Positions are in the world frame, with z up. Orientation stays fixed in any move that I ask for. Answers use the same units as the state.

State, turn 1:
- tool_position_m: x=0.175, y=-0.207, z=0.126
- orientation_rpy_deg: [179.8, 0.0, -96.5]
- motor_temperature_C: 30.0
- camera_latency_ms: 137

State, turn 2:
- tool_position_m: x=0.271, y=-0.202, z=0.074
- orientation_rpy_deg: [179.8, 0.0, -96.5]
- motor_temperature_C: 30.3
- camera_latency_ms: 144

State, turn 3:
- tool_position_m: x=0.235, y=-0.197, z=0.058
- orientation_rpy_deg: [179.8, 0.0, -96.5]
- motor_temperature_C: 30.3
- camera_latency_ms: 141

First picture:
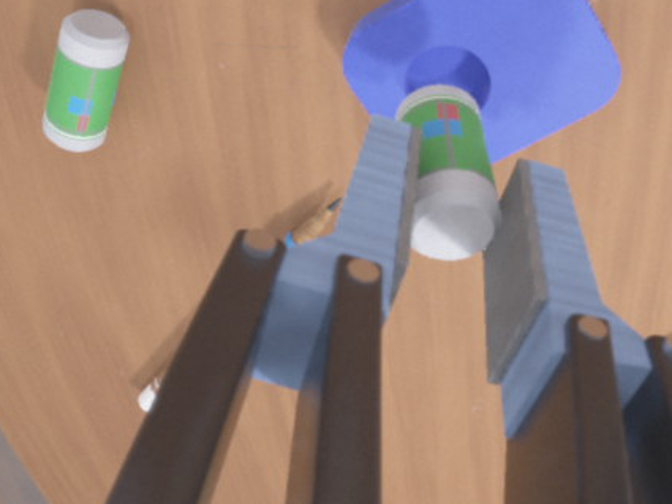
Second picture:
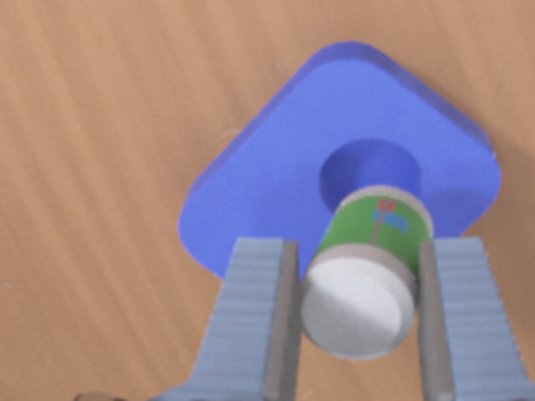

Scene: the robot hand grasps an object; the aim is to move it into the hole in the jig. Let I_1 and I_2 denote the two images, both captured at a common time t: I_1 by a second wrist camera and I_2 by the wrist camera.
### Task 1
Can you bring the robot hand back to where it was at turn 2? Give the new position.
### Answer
x=0.271, y=-0.202, z=0.074
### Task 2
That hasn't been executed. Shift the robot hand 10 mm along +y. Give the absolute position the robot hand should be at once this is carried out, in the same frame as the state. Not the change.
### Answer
x=0.235, y=-0.187, z=0.058
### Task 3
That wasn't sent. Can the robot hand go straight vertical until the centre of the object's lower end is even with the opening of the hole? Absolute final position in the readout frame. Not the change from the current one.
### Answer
x=0.235, y=-0.197, z=0.039
